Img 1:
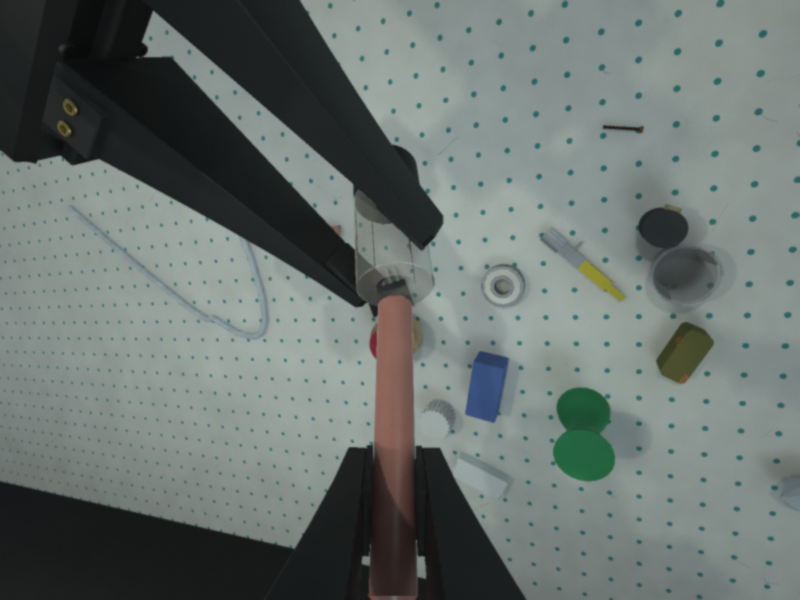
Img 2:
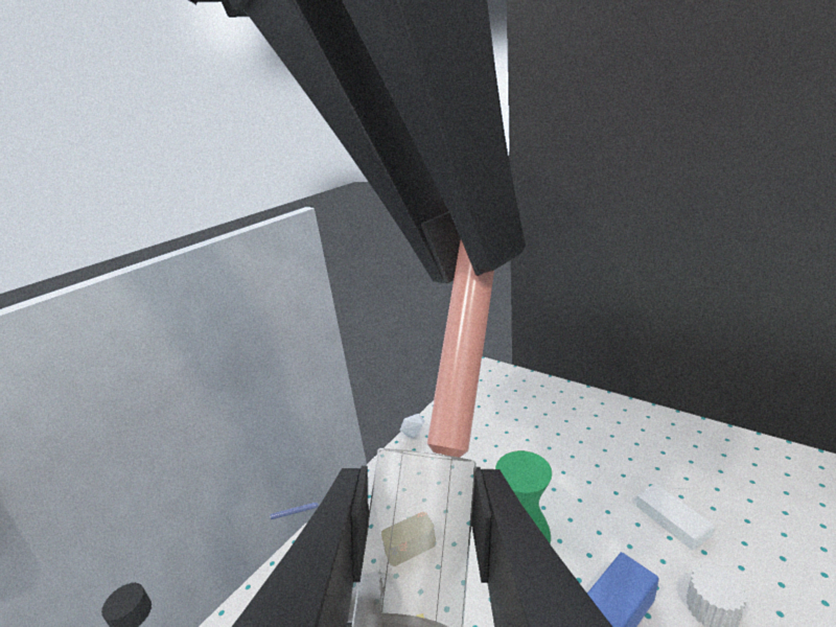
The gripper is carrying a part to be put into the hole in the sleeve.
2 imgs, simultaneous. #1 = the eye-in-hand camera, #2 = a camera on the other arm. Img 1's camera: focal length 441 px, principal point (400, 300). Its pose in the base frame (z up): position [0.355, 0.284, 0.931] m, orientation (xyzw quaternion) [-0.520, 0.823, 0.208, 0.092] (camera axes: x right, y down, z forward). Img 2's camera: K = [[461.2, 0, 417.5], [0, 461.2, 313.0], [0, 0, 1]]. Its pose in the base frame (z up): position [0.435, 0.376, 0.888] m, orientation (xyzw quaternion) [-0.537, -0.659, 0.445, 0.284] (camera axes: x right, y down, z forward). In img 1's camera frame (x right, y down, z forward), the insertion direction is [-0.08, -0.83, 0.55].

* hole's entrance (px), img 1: (395, 287)
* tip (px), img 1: (395, 300)
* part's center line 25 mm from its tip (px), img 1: (394, 369)
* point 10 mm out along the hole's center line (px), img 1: (398, 313)
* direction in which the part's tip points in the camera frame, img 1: [0.00, -0.83, 0.56]
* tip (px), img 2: (446, 455)
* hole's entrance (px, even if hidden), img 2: (427, 455)
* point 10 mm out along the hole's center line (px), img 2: (431, 415)
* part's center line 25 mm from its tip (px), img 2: (460, 363)
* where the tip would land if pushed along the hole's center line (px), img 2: (446, 458)
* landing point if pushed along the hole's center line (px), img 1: (395, 298)
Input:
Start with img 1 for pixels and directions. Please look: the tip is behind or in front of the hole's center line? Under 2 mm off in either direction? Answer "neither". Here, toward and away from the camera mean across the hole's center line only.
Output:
behind
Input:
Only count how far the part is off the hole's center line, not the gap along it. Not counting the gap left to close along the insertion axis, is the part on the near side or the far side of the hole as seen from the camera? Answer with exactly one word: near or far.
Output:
far
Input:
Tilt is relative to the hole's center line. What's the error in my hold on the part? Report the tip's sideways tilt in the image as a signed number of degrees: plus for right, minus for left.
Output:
4.6°
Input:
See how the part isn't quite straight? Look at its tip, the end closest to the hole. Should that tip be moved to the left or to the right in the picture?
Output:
Left
